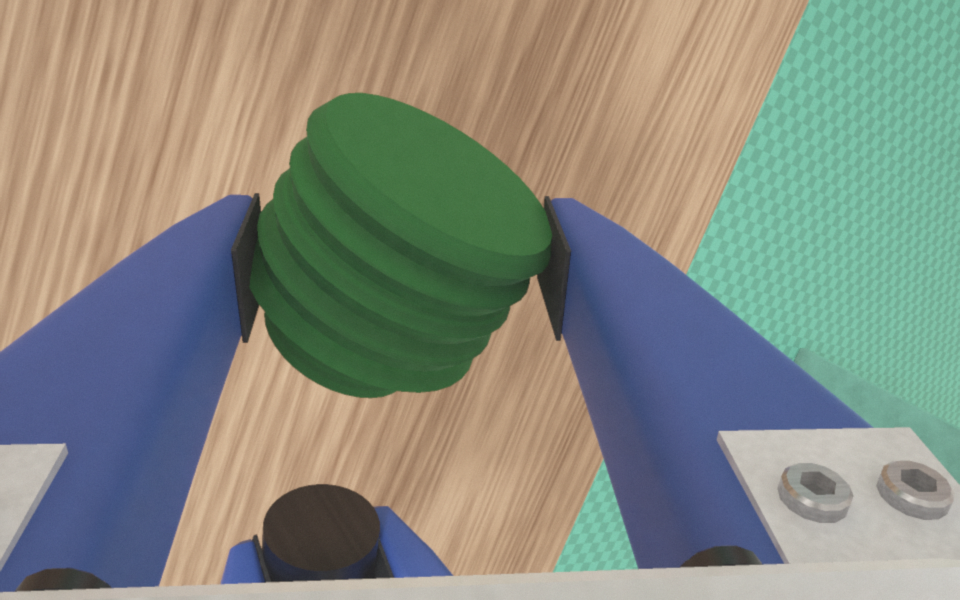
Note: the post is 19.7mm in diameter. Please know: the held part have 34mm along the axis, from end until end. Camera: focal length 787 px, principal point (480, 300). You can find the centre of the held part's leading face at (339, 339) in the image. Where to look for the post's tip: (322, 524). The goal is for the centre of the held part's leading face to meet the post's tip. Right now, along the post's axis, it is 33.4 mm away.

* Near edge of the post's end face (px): (318, 570)
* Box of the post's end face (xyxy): [262, 484, 379, 570]
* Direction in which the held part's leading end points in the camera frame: [-0.52, 0.72, 0.46]
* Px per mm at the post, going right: 6.0
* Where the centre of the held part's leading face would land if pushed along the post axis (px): (324, 495)
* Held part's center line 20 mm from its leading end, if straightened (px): (350, 224)
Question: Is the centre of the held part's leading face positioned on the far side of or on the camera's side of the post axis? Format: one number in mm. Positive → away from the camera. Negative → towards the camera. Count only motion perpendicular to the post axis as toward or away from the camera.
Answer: 7
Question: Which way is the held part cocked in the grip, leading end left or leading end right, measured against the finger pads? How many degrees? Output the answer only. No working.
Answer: 28 degrees left
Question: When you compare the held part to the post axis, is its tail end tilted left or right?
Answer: Right
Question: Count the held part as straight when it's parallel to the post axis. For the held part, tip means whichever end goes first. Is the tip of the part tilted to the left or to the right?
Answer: The tip is tilted to the left.
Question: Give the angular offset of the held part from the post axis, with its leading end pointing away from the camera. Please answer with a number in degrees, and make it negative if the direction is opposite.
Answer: 5
